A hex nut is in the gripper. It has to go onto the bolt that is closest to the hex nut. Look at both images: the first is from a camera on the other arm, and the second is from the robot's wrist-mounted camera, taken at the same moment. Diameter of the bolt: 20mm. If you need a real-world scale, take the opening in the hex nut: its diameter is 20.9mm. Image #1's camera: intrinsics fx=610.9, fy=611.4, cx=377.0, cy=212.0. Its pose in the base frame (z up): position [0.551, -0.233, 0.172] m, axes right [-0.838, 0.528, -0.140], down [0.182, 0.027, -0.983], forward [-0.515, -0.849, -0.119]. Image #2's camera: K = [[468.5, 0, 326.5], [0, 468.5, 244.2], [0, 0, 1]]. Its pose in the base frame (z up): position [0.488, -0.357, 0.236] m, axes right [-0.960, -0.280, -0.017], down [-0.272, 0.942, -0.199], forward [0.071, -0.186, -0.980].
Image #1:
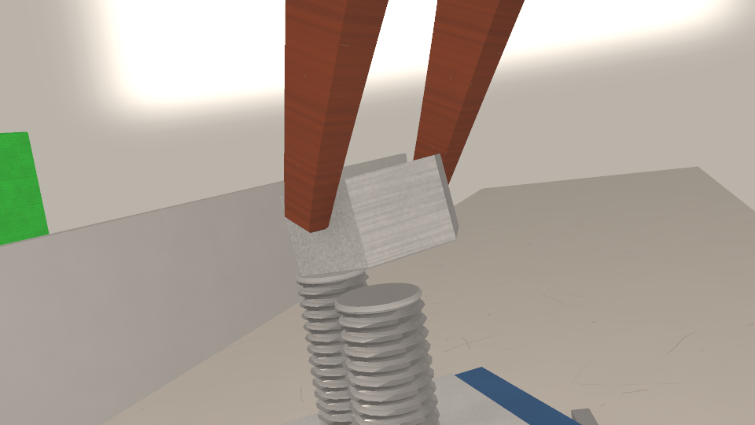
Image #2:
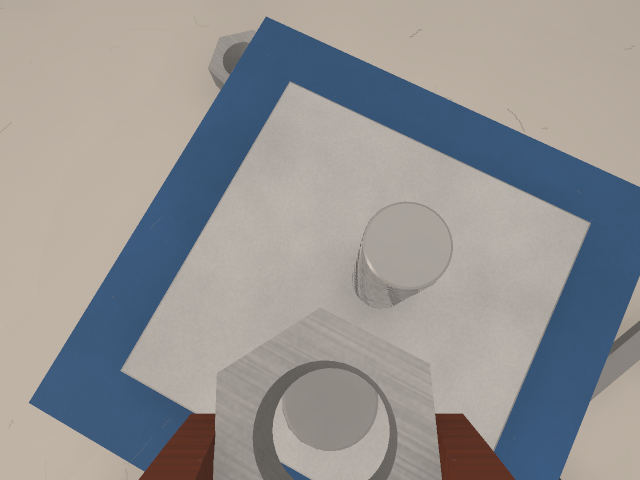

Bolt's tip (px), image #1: (377, 294)
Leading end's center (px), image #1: (384, 251)
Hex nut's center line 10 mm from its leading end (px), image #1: (372, 206)
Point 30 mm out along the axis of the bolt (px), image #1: (357, 157)
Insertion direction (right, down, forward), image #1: [0.14, 0.98, 0.12]
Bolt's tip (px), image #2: (330, 400)
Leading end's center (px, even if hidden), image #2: (330, 428)
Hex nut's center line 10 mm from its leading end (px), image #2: (327, 431)
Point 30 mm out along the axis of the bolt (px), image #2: (328, 428)
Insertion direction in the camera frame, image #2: [0.02, 0.20, 0.98]
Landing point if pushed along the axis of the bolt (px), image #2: (331, 419)
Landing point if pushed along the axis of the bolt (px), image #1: (390, 295)

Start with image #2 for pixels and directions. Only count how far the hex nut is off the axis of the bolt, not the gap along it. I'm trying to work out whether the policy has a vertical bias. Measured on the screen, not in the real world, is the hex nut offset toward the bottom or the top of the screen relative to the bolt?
Bottom

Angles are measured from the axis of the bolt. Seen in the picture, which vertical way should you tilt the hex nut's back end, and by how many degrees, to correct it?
Down, 7°

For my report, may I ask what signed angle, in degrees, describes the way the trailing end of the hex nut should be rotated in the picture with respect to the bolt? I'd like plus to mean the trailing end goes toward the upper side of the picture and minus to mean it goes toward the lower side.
-7°

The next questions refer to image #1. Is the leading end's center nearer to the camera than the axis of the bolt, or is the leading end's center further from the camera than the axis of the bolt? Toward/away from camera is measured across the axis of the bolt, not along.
Nearer

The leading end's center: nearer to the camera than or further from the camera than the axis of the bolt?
Nearer
